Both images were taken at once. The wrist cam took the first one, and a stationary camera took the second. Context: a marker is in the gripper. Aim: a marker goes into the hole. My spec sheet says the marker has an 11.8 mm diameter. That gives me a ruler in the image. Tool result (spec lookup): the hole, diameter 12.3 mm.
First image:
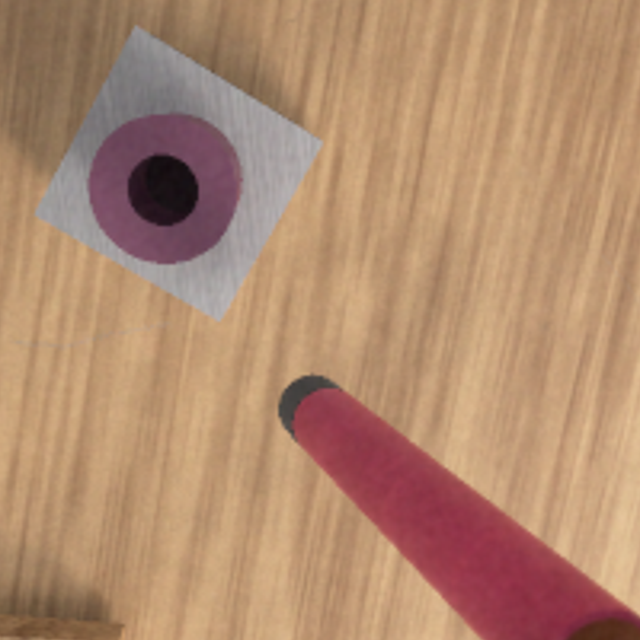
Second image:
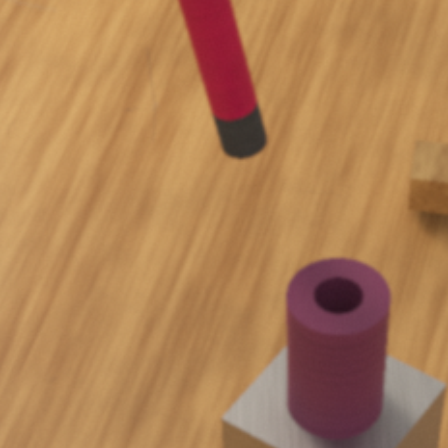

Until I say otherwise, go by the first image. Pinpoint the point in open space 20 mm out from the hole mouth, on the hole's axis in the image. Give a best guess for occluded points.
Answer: [153, 198]
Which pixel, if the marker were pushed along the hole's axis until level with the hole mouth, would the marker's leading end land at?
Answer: [308, 390]
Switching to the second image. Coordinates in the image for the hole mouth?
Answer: [338, 295]
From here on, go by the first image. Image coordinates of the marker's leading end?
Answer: [310, 407]
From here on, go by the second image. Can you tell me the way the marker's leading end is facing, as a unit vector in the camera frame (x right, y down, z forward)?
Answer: [0.17, 0.58, 0.80]
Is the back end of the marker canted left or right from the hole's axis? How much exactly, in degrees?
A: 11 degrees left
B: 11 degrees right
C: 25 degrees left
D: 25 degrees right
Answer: A
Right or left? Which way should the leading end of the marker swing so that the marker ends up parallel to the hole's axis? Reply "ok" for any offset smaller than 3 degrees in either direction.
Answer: left
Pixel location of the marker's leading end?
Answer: [245, 145]
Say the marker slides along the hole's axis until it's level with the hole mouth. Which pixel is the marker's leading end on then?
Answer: [246, 188]
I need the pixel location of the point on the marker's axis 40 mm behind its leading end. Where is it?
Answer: [209, 18]
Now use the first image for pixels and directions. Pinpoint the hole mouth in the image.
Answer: [163, 190]
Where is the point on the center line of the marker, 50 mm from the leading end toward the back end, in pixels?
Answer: [385, 475]
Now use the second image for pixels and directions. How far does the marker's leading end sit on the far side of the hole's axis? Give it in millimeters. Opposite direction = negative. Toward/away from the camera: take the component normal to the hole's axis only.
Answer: 37.0
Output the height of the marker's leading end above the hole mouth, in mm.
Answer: 14.9 mm
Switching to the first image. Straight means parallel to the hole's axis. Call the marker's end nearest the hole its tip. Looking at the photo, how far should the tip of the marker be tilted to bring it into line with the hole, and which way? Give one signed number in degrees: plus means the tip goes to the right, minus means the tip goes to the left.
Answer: 10°
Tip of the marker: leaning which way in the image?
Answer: Left
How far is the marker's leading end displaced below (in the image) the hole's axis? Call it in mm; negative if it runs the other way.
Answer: 36.0
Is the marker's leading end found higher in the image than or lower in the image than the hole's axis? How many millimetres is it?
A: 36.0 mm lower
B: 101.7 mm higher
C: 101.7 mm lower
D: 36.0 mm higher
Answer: A
